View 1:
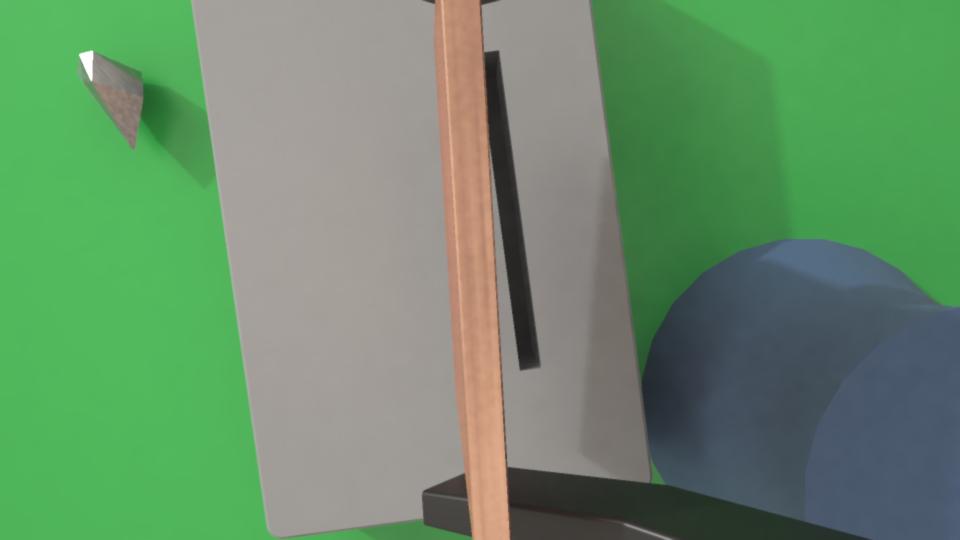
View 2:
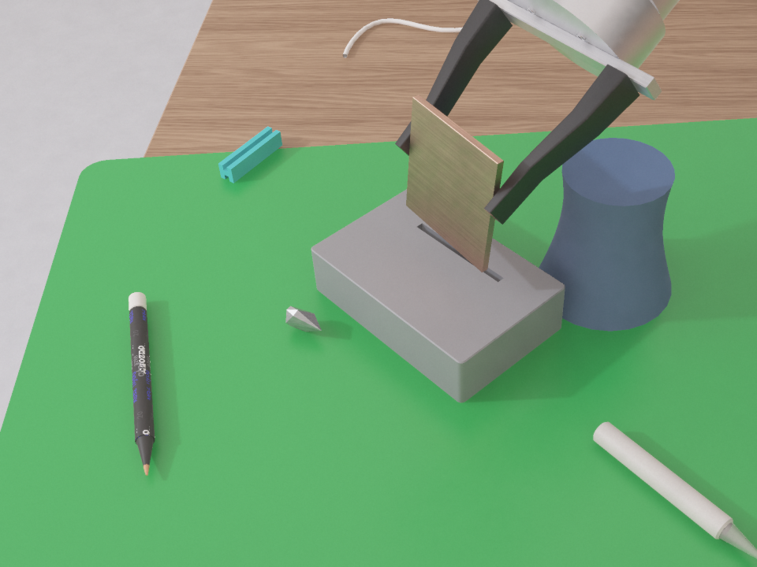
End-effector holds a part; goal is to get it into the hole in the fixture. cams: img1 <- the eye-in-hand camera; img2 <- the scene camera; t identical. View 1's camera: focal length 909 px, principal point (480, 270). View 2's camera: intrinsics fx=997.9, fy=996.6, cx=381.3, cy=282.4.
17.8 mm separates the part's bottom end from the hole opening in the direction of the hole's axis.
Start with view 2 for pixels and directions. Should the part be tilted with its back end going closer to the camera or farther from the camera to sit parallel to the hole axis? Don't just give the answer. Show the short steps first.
Leading end at (445, 236)
50 mm back along its center line: (453, 163)
If it were straight, that would be at (444, 160)
The difference has a component of 2.2 px closer to the camera
At about 1.24 px/mm, that's 2.2 / 1.24 = 1.8 mm
Its back end leans asin(1.8 / 50) = 2° that way, so its leading end points farther from the camera
Answer: Farther
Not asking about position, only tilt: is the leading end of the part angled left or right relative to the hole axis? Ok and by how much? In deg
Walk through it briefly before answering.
Leading end at (445, 236)
50 mm back along its center line: (453, 163)
If it were straight, that would be at (444, 160)
The difference has a component of 9.1 px right
At about 2.04 px/mm, that's 9.1 / 2.04 = 4.5 mm
Its back end leans asin(4.5 / 50) = 5° that way, so its leading end points left
Answer: Left, 5°
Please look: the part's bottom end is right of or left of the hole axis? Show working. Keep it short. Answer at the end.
Leading end at (445, 236), hole at (458, 251)
Gap along the axis ≈ 17.8 mm
Pushed straight in, it lands at (446, 261)
Its miss has a component of 13.0 px left
Scale that way ≈ 1.85 px/mm
Offset = 13.0 / 1.85 = 7.0 mm
Answer: Left
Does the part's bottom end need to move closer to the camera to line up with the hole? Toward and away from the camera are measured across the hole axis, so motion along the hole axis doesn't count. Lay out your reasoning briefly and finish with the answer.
Leading end at (445, 236), hole at (458, 251)
Gap along the axis ≈ 17.8 mm
Pushed straight in, it lands at (446, 261)
Its miss has a component of 9.6 px closer to the camera
Scale that way ≈ 1.25 px/mm
Offset = 9.6 / 1.25 = 7.7 mm
Answer: No
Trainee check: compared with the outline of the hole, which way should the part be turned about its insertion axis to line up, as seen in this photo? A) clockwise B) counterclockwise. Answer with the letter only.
B
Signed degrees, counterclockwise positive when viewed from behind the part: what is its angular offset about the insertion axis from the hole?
-4
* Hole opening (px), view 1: (509, 211)
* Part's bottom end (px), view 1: (455, 220)
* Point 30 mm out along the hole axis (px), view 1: (516, 205)
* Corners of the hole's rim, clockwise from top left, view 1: (477, 53), (499, 50), (541, 367), (519, 370)
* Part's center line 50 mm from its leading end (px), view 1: (467, 244)
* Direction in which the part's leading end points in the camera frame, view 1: [-0.06, -0.11, 0.99]
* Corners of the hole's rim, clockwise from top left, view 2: (416, 226), (422, 223), (503, 278), (498, 282)
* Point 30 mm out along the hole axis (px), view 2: (458, 209)
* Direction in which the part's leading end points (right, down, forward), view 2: [-0.03, 0.69, 0.72]
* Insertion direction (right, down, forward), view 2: [0.06, 0.72, 0.69]
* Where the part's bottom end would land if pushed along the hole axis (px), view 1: (457, 222)
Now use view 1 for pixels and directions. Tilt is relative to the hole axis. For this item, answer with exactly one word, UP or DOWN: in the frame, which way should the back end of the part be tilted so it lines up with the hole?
UP
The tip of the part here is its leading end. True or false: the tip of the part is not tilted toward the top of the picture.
False
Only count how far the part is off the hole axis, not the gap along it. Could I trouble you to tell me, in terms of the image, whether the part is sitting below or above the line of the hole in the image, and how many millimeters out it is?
Below, 2.1 mm
